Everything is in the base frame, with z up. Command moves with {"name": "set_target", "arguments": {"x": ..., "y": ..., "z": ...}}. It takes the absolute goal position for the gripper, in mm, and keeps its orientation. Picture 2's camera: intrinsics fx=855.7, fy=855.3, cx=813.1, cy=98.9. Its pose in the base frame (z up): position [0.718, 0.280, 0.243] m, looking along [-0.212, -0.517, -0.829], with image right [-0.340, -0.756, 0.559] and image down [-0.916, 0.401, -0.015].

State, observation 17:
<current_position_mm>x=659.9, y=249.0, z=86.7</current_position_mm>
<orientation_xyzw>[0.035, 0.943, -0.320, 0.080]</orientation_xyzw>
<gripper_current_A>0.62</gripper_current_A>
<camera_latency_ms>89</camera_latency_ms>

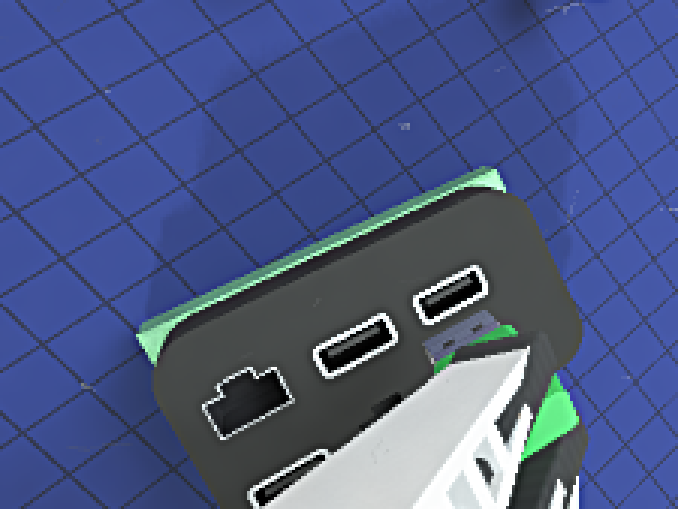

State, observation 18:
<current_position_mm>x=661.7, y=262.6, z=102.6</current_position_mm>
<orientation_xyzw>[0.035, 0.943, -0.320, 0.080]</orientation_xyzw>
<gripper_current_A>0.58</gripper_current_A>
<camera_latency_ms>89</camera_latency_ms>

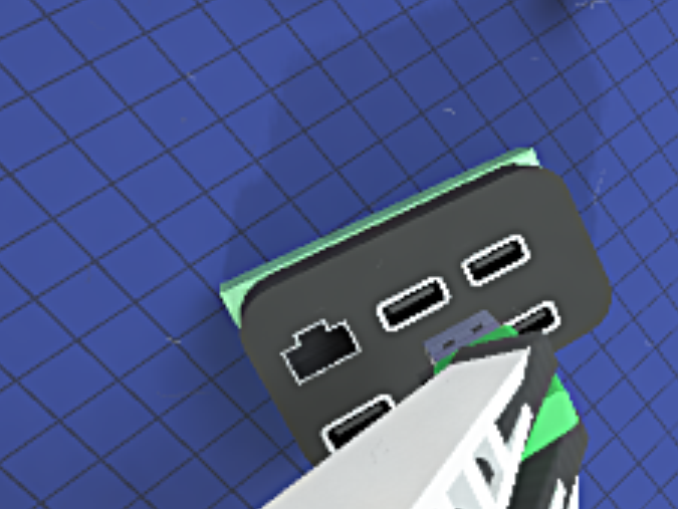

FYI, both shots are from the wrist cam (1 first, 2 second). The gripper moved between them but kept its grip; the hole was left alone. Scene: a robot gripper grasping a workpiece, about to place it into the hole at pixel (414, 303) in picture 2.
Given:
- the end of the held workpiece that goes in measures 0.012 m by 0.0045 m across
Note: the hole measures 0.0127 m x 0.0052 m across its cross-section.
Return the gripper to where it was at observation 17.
{"name": "set_target", "arguments": {"x": 659.9, "y": 249.0, "z": 86.7}}
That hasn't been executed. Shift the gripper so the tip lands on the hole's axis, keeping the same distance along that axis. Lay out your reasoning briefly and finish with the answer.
Now at x=661.7, y=262.6, z=102.6
Move by x=-1.0, y=1.7, z=0.0
x: 661.7 - 1.0 = 660.7
y: 262.6 + 1.7 = 264.3
z: 102.6 + 0.0 = 102.6
So: {"name": "set_target", "arguments": {"x": 660.7, "y": 264.3, "z": 102.6}}
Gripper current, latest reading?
0.58 A
